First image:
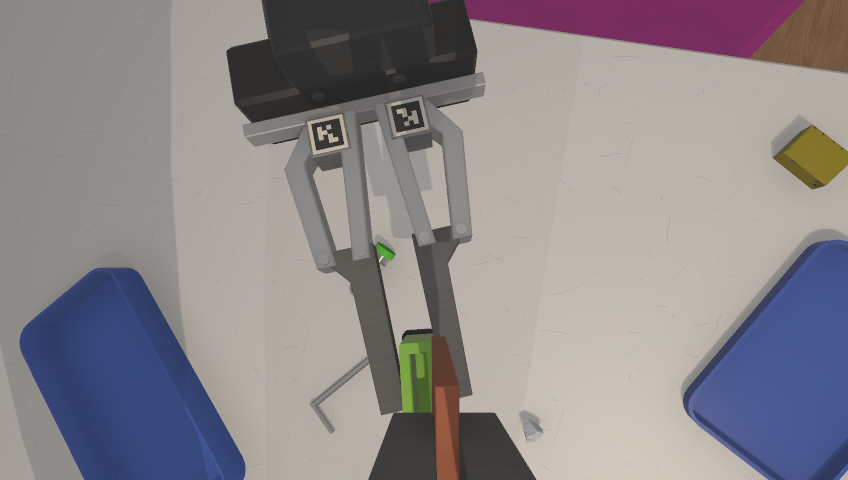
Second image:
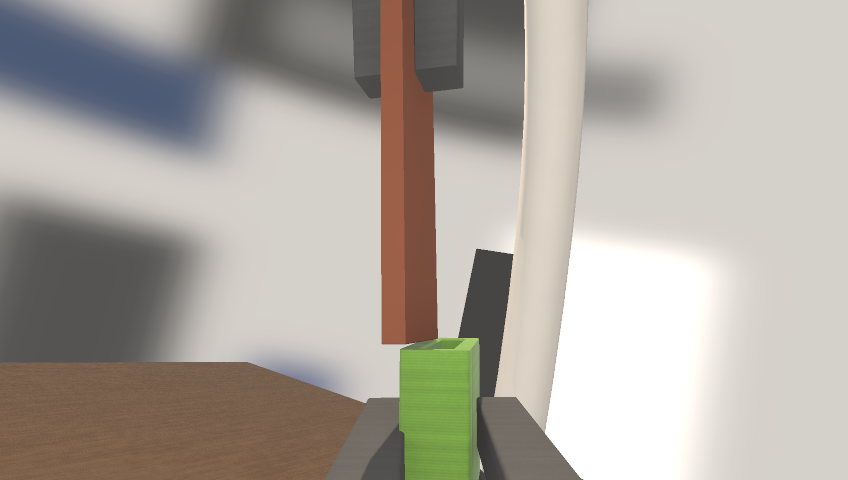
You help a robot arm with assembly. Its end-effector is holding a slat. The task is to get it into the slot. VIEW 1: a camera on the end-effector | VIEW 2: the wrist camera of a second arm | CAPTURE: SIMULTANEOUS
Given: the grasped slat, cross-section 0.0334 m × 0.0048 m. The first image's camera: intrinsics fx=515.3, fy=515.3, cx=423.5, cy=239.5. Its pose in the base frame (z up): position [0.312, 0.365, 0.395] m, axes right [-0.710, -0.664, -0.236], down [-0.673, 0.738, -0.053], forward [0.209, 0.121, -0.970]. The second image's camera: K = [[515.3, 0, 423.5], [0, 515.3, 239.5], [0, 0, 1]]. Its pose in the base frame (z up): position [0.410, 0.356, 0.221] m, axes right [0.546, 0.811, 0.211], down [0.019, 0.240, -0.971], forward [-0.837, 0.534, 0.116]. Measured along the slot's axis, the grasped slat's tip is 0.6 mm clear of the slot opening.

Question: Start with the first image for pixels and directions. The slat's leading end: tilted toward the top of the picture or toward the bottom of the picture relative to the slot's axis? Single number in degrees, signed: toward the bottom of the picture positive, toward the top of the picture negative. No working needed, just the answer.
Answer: -1.5
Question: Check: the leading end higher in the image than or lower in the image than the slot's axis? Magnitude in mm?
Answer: higher, 7 mm
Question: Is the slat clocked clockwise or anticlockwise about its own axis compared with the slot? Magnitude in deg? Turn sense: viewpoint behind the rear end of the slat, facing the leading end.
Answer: clockwise, 3.7 deg
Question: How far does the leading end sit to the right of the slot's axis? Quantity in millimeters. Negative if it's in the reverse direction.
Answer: 6
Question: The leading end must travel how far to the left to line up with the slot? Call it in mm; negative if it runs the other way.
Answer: 6
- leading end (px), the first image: (438,383)
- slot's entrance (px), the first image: (421,402)
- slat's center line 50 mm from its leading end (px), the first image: (442,424)
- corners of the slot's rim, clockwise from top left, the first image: (409,354), (426,353), (433,452), (416,453)
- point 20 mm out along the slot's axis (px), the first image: (419,417)
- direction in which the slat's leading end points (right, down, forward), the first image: [0.01, 0.06, 1.00]
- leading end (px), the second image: (413,341)
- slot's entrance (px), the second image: (445,342)
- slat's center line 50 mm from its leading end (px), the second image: (410,130)
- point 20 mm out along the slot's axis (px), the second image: (445,258)
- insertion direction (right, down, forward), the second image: [-0.01, 0.99, -0.13]
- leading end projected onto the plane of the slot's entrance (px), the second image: (413,344)
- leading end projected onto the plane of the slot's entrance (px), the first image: (438,383)
